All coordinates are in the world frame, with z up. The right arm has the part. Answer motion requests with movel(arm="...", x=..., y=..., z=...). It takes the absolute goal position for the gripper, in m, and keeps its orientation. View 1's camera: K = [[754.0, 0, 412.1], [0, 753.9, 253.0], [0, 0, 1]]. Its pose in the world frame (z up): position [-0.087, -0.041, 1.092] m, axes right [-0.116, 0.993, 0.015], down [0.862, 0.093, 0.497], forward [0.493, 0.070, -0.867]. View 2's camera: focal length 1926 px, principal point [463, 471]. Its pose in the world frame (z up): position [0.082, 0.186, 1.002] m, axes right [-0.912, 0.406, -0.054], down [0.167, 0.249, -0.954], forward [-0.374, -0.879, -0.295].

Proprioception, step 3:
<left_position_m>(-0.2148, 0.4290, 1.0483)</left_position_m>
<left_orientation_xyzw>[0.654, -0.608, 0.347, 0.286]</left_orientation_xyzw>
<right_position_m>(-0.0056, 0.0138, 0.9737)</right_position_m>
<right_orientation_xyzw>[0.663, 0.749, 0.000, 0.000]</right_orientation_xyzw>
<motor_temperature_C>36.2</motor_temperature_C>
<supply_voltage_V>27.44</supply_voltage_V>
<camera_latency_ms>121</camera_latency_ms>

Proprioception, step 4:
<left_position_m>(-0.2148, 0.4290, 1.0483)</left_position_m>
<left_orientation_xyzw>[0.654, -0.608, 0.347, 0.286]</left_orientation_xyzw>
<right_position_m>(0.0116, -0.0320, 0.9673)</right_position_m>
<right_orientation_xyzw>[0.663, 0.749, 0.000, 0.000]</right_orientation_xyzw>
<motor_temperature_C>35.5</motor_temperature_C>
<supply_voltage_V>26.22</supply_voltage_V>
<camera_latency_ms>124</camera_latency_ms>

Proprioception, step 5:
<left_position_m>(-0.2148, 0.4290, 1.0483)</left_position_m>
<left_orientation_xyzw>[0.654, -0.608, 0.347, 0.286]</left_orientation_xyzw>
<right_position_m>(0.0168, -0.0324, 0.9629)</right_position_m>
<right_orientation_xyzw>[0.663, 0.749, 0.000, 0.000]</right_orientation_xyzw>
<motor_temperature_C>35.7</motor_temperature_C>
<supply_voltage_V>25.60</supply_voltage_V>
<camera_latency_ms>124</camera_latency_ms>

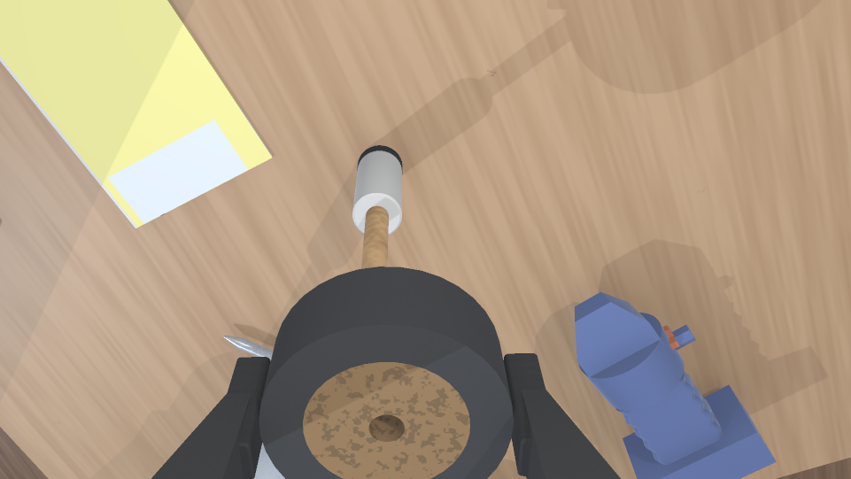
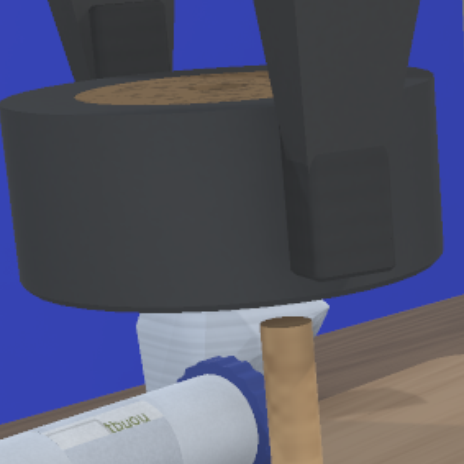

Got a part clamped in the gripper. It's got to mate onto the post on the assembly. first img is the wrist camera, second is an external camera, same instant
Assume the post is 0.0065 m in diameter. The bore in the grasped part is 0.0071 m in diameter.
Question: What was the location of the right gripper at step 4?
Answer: (0.0116, -0.0320, 0.9673)

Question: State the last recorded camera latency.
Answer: 124 ms

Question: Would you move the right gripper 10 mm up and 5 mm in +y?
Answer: movel(arm="right", x=0.0168, y=-0.0274, z=0.9729)
